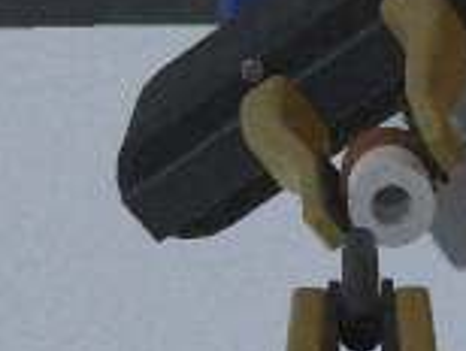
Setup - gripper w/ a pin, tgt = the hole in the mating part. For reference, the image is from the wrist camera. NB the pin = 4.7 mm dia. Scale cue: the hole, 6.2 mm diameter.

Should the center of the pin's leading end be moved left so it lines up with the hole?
No
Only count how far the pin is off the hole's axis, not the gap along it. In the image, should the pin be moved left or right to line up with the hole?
Right
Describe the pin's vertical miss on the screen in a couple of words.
Too far down
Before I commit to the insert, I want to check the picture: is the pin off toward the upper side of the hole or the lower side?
It's off toward the lower side in the picture.
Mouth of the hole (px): (391, 206)
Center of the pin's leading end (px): (359, 243)
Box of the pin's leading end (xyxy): [342, 226, 376, 259]
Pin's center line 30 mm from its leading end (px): (360, 319)
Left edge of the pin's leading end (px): (342, 243)
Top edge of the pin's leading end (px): (360, 226)
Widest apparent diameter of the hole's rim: 43 px
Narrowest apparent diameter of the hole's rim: 41 px
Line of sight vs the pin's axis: 16 degrees
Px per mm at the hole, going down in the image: 6.7
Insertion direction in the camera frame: [0.01, -0.22, 0.98]
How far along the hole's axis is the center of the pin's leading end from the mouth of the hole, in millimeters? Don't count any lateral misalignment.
Hard to tell from nearly end-on: about 6 to 22 mm. A side view would settle it.
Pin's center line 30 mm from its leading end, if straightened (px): (360, 319)
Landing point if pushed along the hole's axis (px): (359, 227)
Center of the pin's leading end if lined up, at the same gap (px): (393, 221)
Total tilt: 0 degrees
